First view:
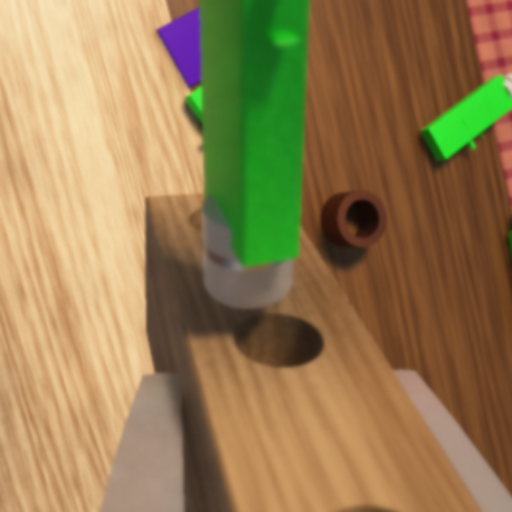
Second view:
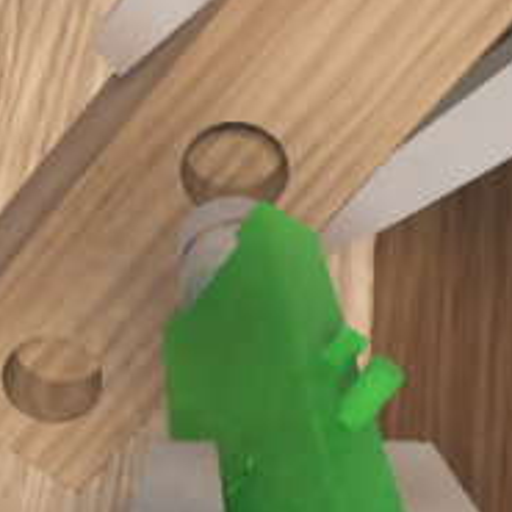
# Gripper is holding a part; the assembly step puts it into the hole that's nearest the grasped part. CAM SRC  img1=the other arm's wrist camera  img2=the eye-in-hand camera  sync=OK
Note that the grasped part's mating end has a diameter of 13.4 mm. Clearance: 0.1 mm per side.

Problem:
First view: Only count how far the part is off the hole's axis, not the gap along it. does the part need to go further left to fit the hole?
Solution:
no
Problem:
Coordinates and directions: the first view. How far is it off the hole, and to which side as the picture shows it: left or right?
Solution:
5.2 mm to the left
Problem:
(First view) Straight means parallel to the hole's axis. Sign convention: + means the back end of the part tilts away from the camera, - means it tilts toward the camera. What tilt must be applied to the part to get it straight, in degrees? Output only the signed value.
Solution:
+4
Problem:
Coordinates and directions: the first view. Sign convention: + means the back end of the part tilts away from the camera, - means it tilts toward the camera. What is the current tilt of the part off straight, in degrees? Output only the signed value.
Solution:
-4
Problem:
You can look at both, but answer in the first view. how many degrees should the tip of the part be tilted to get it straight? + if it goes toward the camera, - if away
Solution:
+4°
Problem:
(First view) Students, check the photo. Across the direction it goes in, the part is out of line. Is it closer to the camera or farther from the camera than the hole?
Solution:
Farther
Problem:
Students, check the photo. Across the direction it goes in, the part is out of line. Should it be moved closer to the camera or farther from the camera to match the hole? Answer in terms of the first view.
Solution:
Closer
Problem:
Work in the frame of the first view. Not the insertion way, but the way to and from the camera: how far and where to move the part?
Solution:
4.1 mm closer to the camera
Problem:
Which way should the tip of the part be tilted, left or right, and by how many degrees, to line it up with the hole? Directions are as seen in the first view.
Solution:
Left, 2 degrees
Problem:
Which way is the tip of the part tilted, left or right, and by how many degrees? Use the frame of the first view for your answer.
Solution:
Right, 2 degrees
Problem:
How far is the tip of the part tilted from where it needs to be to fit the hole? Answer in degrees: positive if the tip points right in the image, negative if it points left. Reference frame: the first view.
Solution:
+2°
